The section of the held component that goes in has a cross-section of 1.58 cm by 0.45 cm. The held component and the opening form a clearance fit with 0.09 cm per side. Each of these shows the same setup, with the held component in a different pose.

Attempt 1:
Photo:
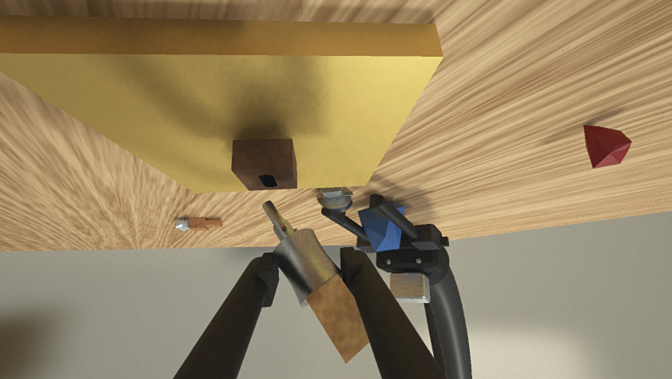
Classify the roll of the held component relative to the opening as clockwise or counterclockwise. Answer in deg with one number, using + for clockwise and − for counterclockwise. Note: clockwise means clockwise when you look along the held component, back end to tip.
0

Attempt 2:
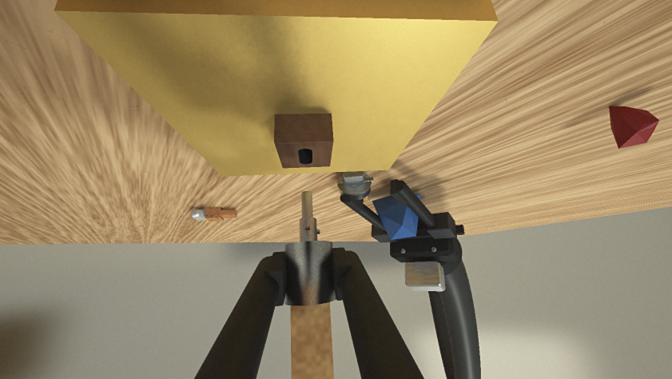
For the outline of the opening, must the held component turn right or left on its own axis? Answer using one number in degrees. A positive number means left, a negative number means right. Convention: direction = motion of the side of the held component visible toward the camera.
0

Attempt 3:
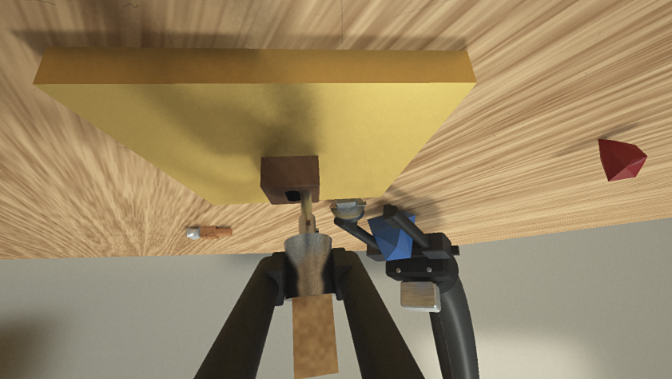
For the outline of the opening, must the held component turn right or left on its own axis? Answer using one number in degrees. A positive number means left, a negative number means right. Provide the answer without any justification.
3

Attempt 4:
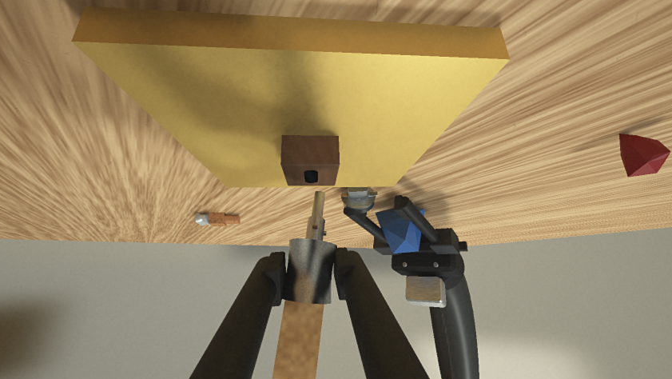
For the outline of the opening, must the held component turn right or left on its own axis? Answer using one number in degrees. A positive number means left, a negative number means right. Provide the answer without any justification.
0

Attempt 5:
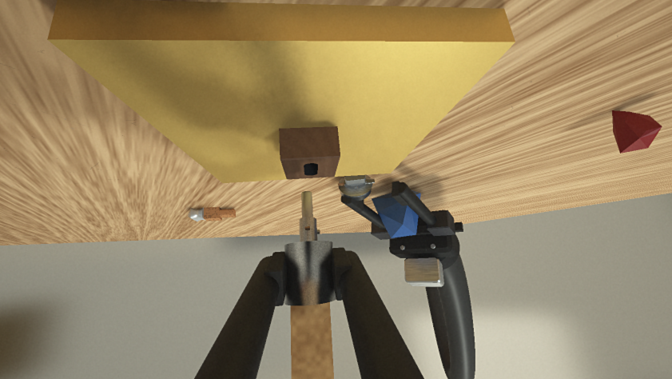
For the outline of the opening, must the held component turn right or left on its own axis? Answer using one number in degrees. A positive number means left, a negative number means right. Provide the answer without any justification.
-1

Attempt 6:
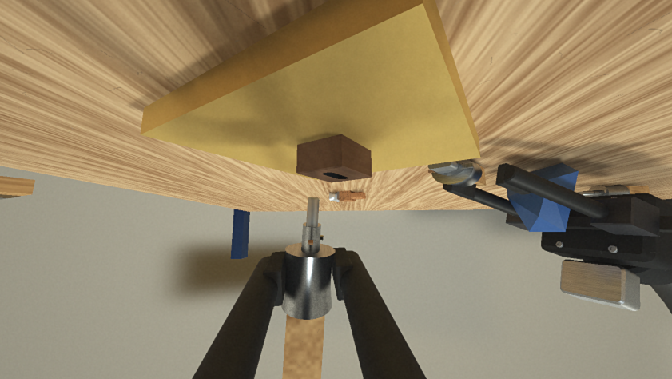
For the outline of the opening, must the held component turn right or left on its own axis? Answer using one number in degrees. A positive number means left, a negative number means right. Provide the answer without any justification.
38

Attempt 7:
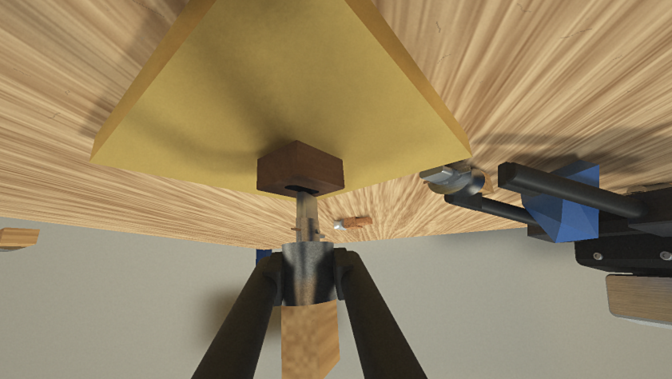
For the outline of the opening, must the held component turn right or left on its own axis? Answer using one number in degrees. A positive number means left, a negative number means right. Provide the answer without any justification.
21

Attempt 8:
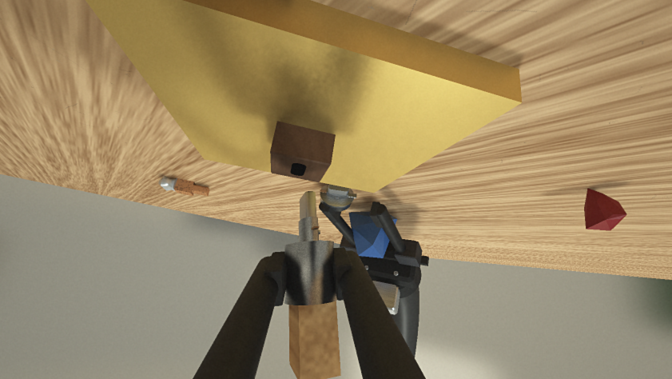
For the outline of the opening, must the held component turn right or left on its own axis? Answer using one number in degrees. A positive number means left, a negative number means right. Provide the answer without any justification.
6
